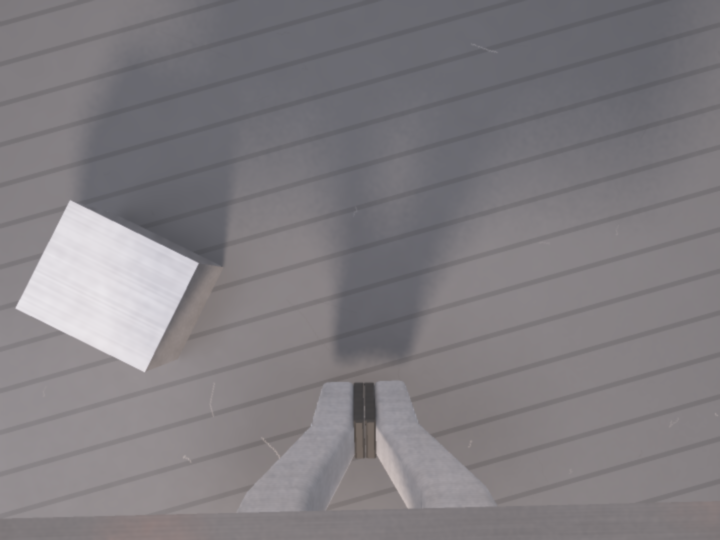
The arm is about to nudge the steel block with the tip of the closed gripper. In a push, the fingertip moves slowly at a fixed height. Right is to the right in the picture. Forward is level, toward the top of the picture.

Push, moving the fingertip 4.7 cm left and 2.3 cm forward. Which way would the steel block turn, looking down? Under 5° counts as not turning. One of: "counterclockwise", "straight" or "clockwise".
straight

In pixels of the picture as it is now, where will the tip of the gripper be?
(175, 307)

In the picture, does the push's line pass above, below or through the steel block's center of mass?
Through it
